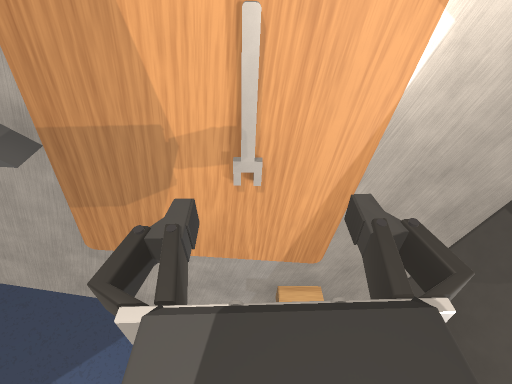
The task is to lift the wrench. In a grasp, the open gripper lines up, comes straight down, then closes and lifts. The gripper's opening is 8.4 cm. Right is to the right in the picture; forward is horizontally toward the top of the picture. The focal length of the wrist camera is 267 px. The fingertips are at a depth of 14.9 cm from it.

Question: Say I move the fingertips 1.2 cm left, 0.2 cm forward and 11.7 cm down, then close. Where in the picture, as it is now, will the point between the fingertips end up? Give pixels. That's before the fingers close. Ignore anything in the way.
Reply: [250, 116]

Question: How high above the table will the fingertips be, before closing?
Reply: 1.7 cm

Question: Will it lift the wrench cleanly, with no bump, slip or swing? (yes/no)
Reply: no

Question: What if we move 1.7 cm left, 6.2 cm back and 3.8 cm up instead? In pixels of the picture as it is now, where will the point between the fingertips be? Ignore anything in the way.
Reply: [245, 327]

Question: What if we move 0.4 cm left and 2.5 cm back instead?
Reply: [264, 238]
